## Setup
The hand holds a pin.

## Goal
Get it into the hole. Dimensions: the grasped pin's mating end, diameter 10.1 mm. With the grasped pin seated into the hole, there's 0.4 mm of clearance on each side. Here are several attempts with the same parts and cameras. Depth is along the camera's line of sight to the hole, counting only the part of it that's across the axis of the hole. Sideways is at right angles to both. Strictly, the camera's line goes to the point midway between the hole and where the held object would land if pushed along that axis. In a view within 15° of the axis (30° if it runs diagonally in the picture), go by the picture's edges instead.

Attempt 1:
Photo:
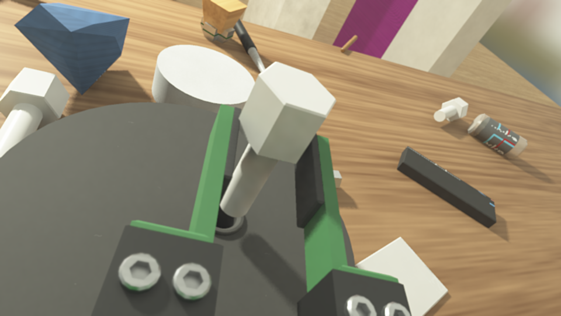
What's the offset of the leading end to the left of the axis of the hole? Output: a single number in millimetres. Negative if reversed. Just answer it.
-2
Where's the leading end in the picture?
(234, 204)
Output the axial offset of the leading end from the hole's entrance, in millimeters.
6

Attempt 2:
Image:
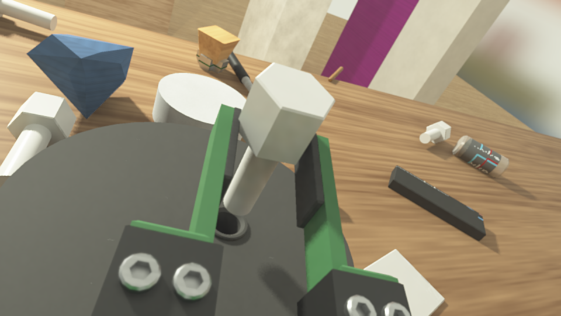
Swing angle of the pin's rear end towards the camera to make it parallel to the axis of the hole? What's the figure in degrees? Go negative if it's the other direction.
-8.5
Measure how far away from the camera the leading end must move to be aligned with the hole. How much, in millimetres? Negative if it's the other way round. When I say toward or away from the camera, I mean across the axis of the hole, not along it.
+2
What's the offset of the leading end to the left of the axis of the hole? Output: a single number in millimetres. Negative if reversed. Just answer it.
-1
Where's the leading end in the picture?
(237, 203)
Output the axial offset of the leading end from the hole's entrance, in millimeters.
11

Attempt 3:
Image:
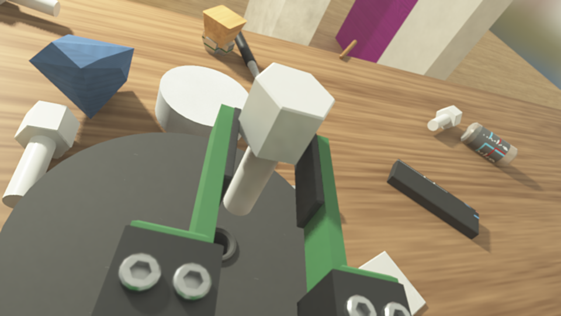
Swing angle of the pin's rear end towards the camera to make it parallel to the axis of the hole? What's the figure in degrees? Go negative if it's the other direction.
0.0
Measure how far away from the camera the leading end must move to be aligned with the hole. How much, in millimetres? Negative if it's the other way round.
0
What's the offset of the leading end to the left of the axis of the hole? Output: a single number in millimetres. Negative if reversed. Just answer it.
0
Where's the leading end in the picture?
(237, 203)
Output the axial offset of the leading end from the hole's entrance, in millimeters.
26

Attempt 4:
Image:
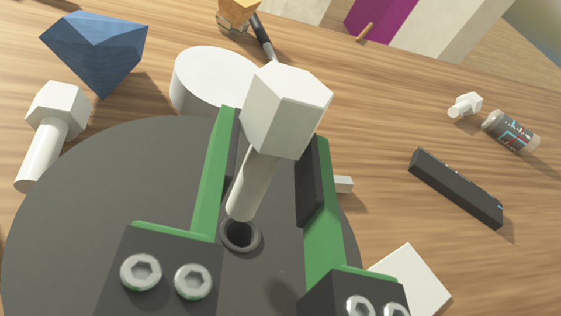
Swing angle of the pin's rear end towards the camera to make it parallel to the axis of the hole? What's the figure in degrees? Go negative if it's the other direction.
+7.1
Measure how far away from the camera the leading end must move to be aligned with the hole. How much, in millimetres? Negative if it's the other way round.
+2
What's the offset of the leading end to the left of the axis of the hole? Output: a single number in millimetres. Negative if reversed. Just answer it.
+4
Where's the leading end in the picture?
(240, 210)
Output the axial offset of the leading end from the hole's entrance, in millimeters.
14

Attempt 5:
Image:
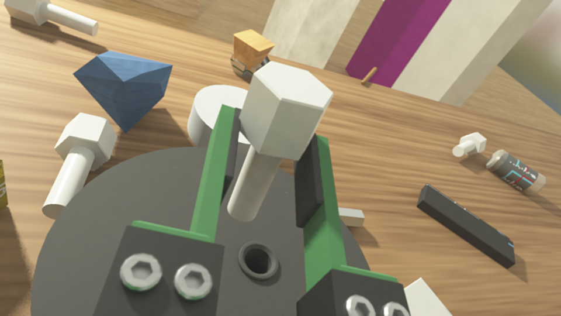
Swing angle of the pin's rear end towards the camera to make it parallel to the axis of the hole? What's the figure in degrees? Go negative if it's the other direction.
+0.5
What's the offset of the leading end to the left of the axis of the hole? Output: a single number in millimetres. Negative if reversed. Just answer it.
+14
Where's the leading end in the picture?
(242, 210)
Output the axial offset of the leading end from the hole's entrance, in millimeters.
20

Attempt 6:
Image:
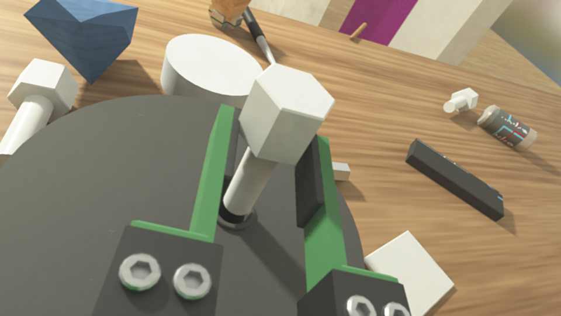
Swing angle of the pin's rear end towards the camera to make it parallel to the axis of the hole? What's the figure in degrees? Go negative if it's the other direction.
-0.5
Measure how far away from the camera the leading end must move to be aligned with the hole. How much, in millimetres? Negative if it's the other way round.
0
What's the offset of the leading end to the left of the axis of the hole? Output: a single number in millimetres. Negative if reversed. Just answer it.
0
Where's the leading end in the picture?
(237, 202)
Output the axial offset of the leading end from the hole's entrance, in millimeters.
4

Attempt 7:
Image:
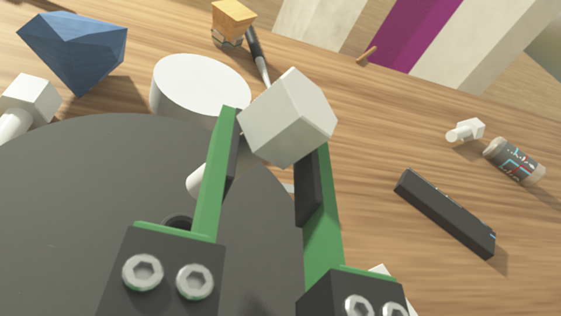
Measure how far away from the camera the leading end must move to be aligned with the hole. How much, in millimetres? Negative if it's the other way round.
-5
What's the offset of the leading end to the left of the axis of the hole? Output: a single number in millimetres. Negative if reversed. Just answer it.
0
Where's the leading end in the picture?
(199, 187)
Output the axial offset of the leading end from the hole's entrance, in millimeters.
19

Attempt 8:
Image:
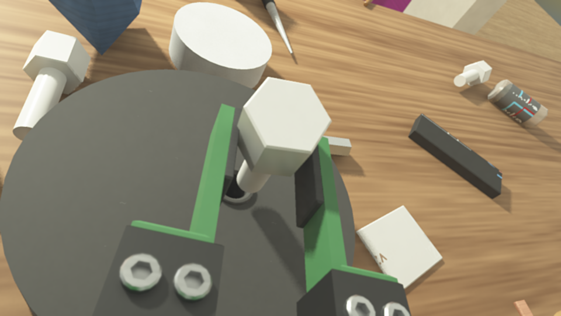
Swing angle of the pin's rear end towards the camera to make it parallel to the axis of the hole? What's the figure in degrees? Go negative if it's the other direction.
-15.9
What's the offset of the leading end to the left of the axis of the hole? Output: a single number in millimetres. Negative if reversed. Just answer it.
-4
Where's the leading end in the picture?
(250, 179)
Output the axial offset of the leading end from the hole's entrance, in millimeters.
6
